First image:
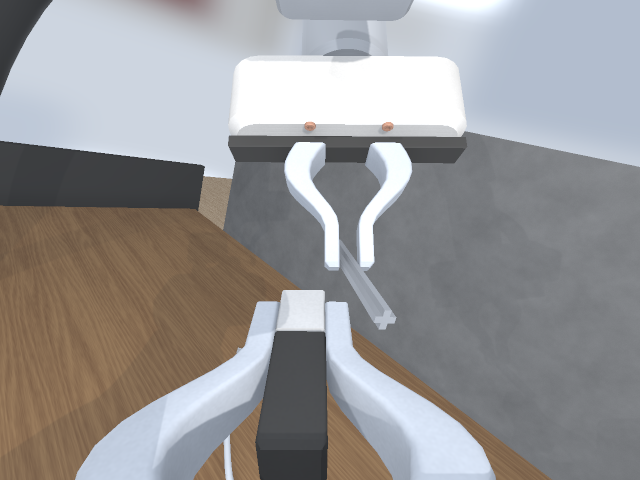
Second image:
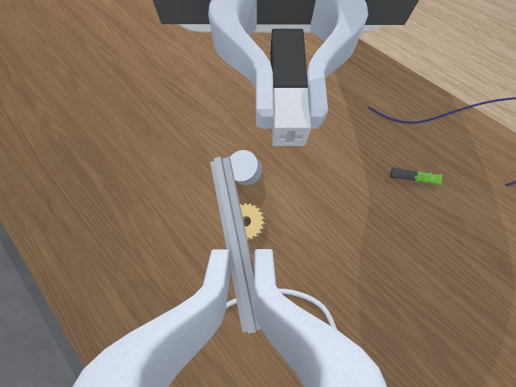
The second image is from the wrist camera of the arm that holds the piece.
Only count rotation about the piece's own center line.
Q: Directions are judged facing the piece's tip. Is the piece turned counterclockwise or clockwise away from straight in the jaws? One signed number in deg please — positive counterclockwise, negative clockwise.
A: -12
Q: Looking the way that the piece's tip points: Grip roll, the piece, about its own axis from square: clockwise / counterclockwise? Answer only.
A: Counterclockwise
